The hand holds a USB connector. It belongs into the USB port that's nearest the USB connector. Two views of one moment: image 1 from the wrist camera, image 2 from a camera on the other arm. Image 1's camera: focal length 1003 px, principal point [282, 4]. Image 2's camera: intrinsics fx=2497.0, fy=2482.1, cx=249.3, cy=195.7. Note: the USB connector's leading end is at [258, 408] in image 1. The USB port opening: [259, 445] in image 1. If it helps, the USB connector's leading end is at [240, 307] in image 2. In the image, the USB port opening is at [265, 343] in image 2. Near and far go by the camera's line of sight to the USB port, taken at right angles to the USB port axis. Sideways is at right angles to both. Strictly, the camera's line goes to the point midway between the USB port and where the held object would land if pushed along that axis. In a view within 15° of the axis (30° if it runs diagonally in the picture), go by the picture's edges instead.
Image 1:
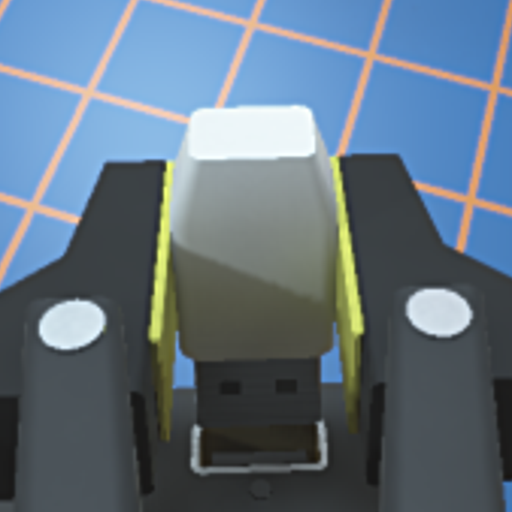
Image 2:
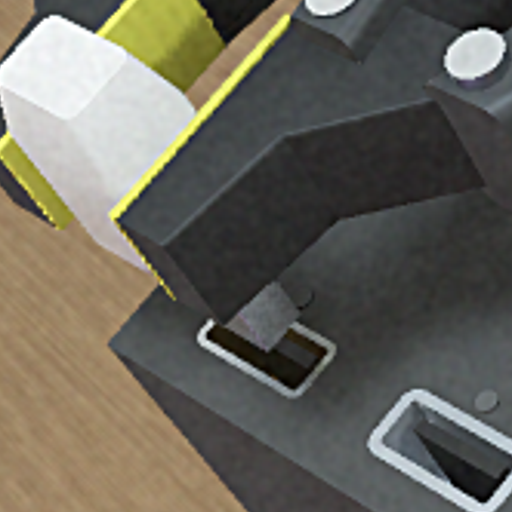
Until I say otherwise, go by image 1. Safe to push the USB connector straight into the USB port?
Yes. It's lined up and straight, so guide it straight in.
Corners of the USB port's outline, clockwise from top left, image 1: [199, 427], [317, 423], [321, 463], [198, 468]
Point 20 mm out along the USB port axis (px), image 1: [256, 301]
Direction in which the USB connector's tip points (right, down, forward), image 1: [0.01, 0.88, 0.48]
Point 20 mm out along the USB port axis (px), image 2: [167, 213]
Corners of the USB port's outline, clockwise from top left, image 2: [237, 297], [330, 350], [295, 392], [202, 337]
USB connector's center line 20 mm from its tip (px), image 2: [138, 171]
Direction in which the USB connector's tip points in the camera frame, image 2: [0.40, 0.58, 0.71]
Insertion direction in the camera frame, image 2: [0.41, 0.58, 0.70]
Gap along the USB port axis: 5.7 mm
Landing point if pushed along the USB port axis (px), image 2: [266, 342]
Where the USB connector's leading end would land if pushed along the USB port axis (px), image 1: [259, 446]
